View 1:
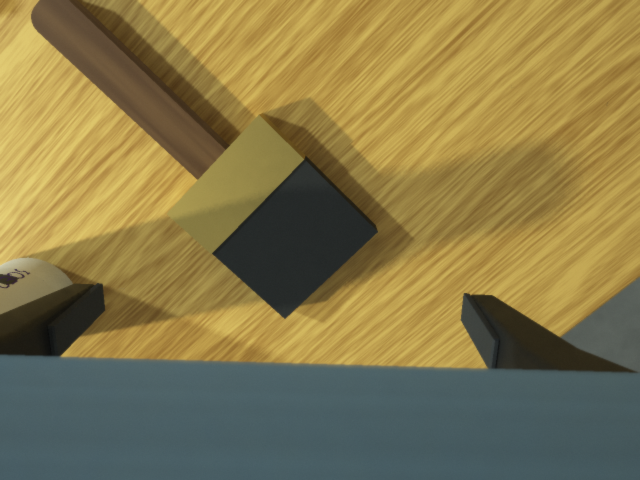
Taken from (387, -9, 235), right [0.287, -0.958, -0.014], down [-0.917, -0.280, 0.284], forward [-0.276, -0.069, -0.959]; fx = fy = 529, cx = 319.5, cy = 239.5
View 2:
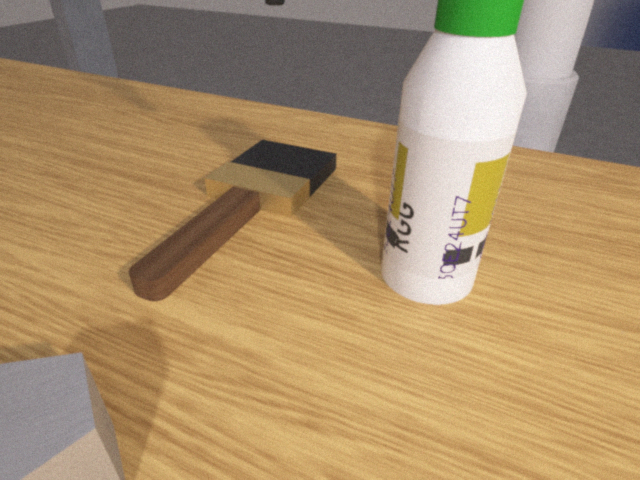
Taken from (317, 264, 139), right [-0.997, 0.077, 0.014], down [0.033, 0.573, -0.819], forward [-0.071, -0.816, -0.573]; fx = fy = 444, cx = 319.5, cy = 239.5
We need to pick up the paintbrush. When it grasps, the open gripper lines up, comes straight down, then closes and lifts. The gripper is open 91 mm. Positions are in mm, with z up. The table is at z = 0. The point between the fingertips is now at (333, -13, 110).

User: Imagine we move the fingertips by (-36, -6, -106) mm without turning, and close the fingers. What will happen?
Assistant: It slips out as the fingers close.

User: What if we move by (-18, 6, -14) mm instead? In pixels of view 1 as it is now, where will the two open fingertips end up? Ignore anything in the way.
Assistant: (93, 326) and (408, 335)

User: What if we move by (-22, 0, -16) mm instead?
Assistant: (112, 342) and (421, 350)

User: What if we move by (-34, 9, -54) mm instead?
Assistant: (123, 314) and (370, 321)

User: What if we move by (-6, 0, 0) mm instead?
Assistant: (100, 318) and (452, 327)

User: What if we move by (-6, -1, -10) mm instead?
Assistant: (119, 303) and (447, 312)

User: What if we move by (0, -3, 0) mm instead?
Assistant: (117, 300) and (474, 310)
